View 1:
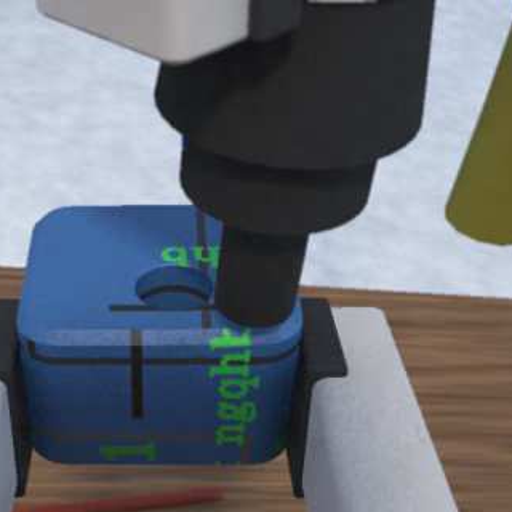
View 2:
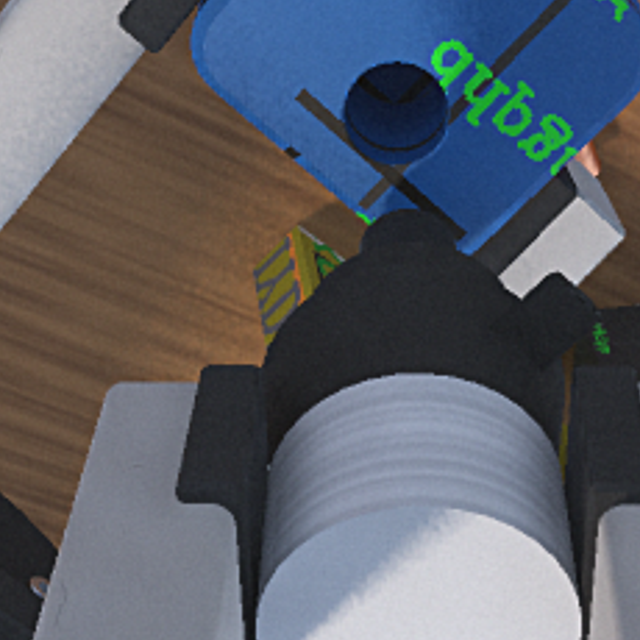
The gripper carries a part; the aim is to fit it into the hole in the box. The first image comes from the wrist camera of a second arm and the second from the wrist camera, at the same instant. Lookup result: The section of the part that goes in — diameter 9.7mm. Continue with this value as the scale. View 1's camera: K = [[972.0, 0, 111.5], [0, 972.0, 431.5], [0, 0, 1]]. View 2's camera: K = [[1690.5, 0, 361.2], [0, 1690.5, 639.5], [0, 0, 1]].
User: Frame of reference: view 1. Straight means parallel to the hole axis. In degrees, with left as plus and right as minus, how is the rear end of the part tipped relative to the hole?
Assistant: -4°

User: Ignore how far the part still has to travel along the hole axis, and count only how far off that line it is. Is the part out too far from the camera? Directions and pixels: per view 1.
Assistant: No

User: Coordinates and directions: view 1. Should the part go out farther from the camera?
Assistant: Yes

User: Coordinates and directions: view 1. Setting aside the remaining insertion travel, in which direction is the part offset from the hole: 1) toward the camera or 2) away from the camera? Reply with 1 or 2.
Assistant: 1

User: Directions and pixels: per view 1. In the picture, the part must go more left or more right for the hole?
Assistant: More left

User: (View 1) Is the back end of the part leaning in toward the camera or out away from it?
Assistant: toward

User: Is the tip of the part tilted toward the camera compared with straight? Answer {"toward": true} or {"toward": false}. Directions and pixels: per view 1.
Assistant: {"toward": false}
